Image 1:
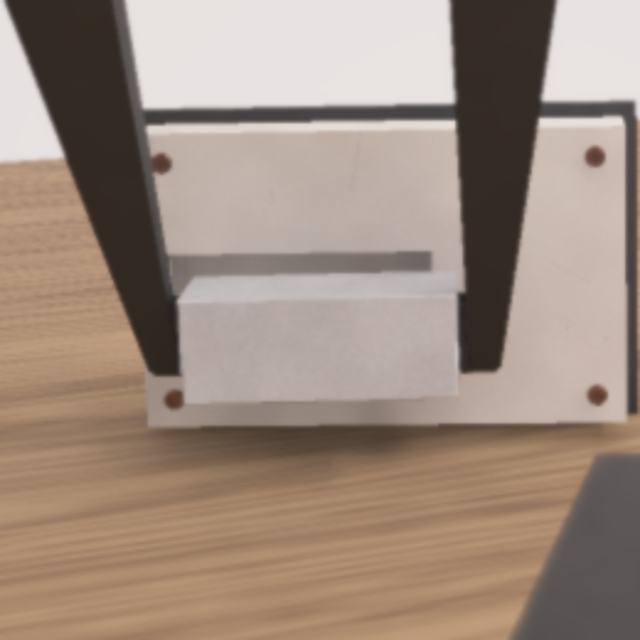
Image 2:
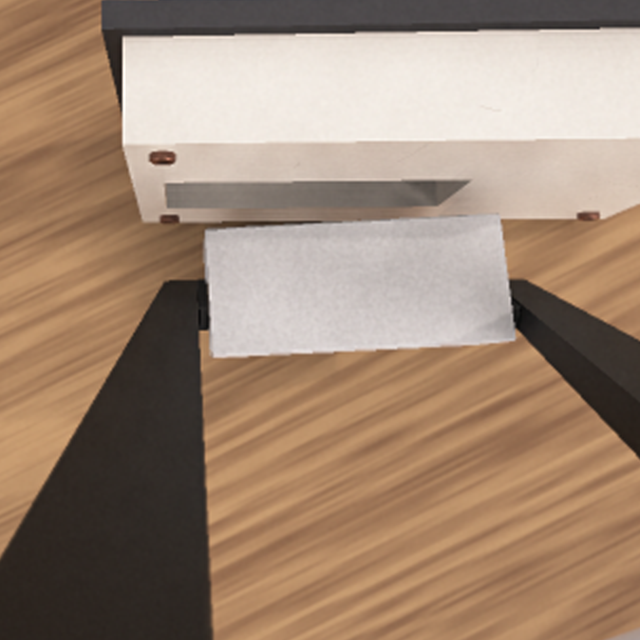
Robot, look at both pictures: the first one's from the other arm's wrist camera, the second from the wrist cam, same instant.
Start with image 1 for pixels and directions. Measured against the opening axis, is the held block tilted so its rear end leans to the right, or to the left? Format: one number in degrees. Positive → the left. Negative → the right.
-3
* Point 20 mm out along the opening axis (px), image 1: (284, 329)
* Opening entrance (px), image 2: (308, 195)
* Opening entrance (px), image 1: (300, 307)
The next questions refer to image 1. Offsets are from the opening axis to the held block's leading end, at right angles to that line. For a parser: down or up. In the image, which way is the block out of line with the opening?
down
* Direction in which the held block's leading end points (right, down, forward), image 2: [-0.05, -0.98, 0.19]
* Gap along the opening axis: 5.9 mm
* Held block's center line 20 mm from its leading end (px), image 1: (319, 349)
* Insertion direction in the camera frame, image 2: [0.00, -0.98, 0.21]
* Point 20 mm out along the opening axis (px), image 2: (312, 309)
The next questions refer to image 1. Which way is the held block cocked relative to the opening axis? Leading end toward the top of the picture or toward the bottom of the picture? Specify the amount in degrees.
Up, 1°
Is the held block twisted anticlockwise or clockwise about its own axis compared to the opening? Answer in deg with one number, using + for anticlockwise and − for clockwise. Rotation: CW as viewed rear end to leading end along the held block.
0
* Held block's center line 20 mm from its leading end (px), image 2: (352, 344)
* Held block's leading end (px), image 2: (341, 230)
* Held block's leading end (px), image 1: (327, 323)
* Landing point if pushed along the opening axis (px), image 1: (331, 316)
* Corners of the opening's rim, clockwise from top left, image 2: (163, 182), (472, 179), (437, 206), (166, 208)
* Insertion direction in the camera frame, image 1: [0.04, -0.19, 0.98]
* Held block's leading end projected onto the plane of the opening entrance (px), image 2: (340, 197)
